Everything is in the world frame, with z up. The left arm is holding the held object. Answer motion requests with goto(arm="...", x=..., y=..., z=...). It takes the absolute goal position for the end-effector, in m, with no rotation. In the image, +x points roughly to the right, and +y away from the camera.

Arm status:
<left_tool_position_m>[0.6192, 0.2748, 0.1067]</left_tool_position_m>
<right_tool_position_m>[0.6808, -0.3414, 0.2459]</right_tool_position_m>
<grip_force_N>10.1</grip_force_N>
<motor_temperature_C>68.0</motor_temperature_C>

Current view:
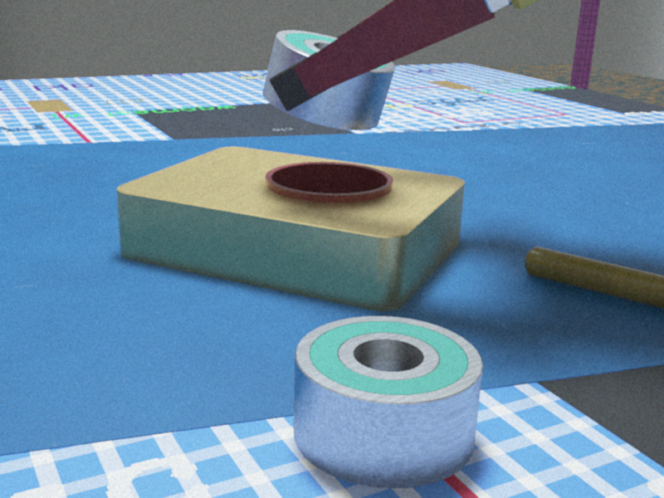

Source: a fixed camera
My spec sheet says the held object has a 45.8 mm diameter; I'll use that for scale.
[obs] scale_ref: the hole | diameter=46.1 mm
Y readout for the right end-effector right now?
-0.3414
